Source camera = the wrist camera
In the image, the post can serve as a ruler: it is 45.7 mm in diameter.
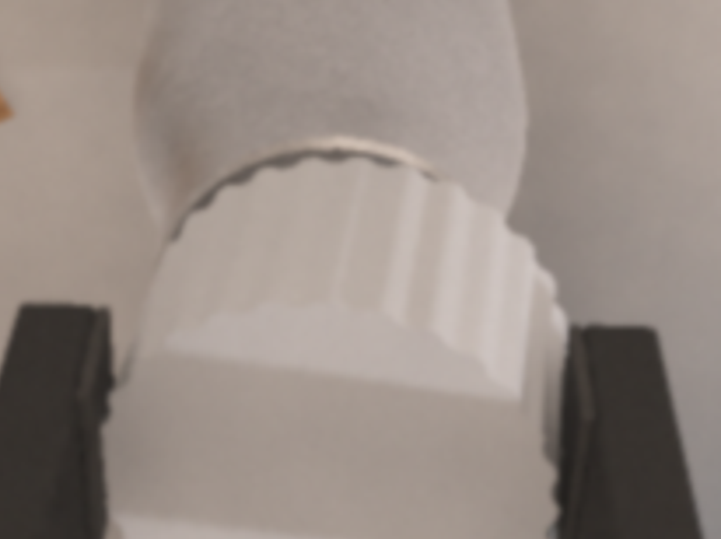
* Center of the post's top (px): [331, 295]
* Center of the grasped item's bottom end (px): [357, 339]
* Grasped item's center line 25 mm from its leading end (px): [330, 468]
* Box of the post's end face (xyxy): [161, 147, 499, 425]
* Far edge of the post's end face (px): [334, 425]
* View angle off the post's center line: 35 deg
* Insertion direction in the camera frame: [-0.04, -0.64, 0.77]
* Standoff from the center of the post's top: 10 mm
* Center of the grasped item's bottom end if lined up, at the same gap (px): [331, 343]
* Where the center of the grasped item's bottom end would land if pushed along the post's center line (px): [356, 291]

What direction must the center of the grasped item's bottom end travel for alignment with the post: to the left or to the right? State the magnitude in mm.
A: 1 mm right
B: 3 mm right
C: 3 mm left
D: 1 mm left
C

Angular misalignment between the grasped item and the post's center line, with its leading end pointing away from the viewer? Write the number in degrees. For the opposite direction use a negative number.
0

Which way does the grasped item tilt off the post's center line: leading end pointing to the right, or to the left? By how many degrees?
Right, 8 deg

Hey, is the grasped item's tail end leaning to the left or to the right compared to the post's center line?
Left
